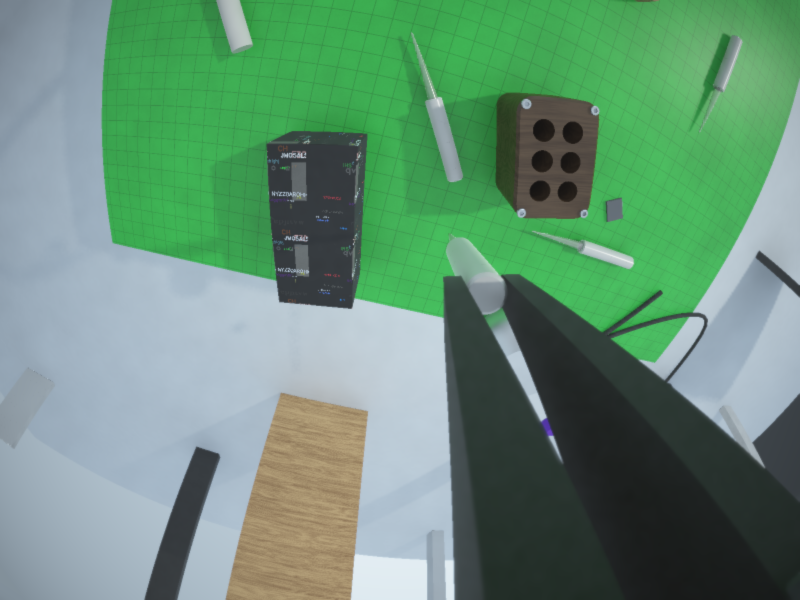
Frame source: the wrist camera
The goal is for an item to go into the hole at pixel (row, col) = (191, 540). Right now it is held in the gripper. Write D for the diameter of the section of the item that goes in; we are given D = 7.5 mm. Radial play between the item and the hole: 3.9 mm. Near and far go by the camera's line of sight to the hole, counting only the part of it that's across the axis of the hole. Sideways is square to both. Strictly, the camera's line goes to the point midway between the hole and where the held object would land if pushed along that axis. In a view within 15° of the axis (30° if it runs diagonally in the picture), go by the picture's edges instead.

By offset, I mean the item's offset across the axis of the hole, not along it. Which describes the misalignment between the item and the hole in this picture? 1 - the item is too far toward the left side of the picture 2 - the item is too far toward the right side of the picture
1
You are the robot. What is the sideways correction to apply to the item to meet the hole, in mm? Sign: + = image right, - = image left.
+64.8 mm
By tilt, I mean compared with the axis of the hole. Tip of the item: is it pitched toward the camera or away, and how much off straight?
Away, 14°
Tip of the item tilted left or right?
Left
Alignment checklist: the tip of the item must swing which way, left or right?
right
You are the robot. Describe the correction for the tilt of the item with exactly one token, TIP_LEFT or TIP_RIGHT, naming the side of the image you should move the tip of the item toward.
TIP_RIGHT
